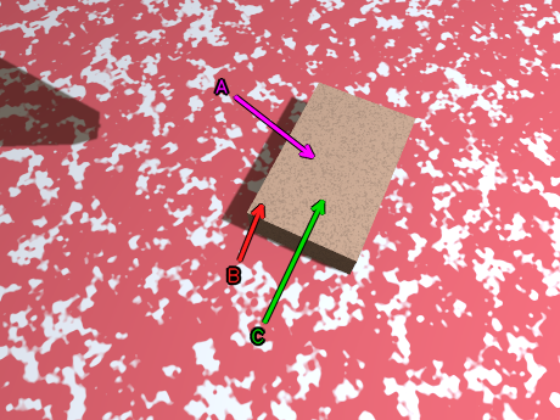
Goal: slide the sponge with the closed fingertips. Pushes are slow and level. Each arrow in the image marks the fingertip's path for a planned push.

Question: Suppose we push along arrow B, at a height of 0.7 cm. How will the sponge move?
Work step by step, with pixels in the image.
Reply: The push goes from (239, 259) to (261, 206).
In the image, it goes mostly up.
The center of mass is at (333, 174). Projected to the push's height, it's at (332, 179).
The push's line passes left of the center of mass.
Pushing up, left of the center of mass, turns it clockwise.
Answer: It slides, and turns clockwise by about 15° (seen from above).
